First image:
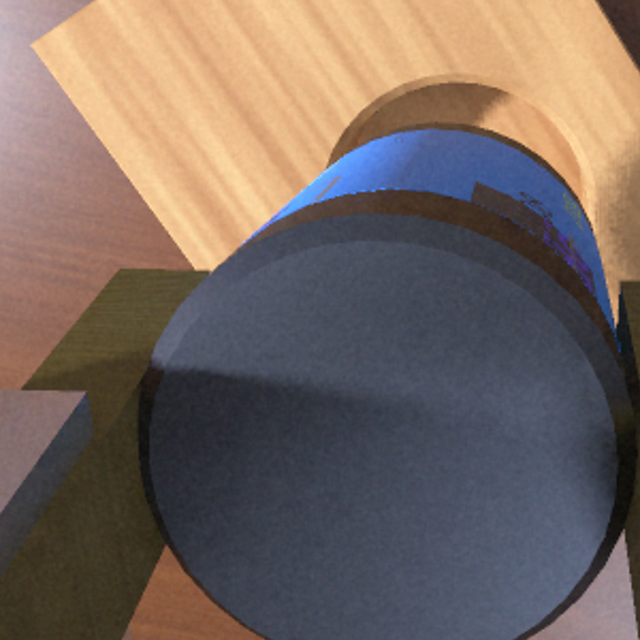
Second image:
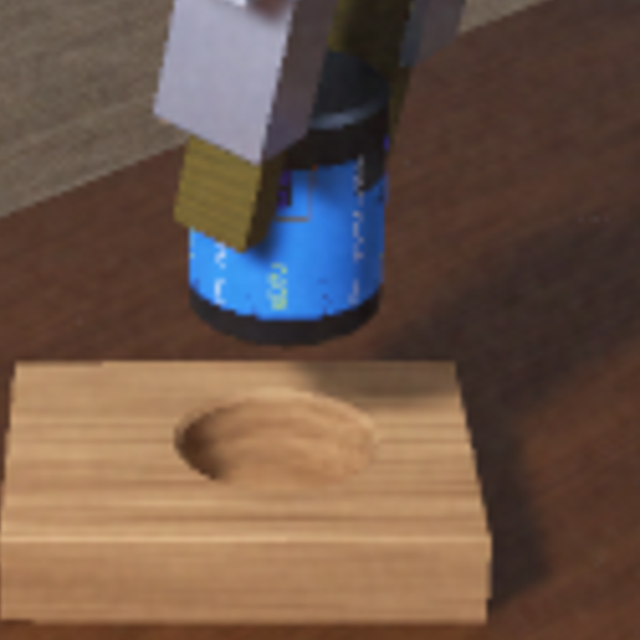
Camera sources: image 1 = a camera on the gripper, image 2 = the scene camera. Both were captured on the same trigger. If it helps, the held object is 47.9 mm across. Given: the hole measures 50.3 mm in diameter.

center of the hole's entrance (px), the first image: (458, 213)
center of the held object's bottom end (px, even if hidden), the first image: (444, 274)
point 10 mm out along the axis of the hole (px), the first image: (455, 225)
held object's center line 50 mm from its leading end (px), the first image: (398, 417)
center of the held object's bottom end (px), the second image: (284, 305)
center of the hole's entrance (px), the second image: (277, 438)
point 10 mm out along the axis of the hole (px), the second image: (277, 404)
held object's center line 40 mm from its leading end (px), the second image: (288, 159)
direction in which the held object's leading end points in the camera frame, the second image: [0.05, 0.86, 0.51]
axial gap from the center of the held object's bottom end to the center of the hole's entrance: 39 mm
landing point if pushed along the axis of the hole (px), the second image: (281, 439)
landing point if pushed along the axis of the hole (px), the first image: (459, 218)

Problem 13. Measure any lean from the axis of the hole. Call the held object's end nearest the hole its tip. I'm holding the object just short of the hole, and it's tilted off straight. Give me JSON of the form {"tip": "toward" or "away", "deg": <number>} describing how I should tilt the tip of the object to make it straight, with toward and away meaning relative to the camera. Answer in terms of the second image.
{"tip": "toward", "deg": 2}

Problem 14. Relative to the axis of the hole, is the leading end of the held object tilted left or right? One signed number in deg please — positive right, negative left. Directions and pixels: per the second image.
0
